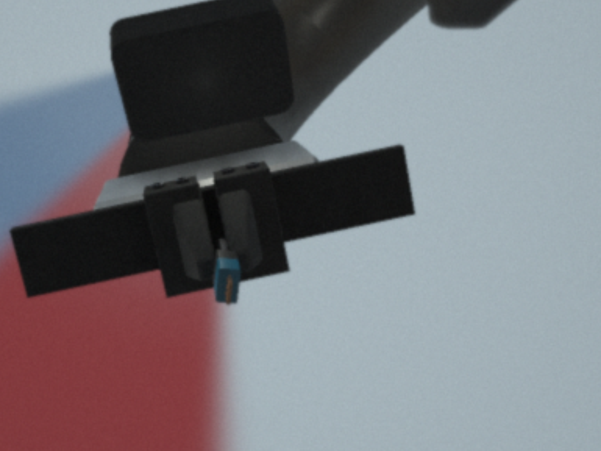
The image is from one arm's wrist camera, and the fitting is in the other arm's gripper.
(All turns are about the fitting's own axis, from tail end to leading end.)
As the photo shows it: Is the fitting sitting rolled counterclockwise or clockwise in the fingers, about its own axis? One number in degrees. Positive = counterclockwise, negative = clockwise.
-18.0
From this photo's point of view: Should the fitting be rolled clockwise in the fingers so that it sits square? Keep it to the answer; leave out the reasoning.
No
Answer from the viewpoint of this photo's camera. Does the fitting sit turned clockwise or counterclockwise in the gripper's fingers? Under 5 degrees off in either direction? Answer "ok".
Clockwise
